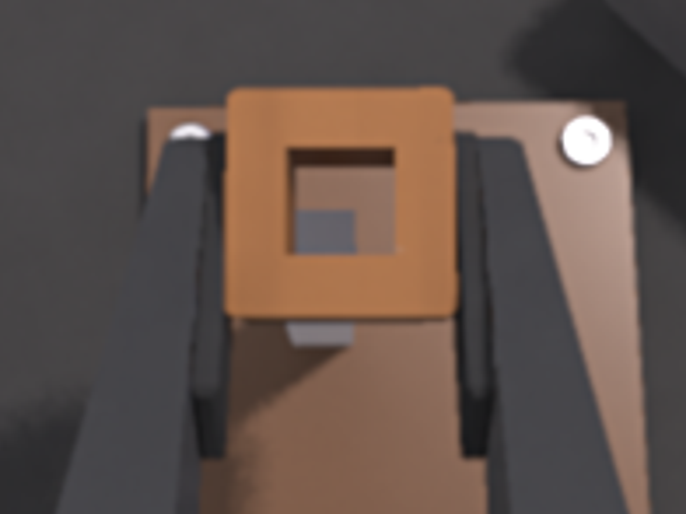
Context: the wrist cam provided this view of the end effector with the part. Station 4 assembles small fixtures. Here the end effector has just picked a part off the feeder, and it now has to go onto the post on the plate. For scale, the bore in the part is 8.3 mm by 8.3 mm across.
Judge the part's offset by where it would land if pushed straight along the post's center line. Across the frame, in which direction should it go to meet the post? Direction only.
left
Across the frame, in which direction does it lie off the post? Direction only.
right
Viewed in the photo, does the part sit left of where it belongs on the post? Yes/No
No
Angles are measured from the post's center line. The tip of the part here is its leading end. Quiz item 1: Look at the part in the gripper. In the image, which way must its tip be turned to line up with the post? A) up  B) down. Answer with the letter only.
B
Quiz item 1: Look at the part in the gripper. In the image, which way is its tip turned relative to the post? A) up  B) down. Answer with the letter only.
A
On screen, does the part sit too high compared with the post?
Yes
